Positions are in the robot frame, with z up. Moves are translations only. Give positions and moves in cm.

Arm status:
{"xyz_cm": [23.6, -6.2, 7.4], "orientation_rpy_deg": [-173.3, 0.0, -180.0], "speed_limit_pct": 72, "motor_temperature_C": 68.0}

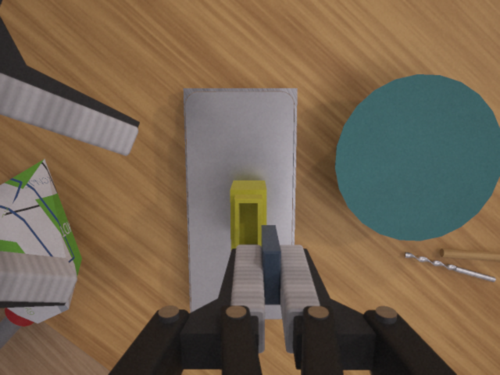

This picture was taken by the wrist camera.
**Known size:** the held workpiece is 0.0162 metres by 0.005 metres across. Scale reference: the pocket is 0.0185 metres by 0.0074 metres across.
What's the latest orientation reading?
[-173.3, 0.0, -180.0]
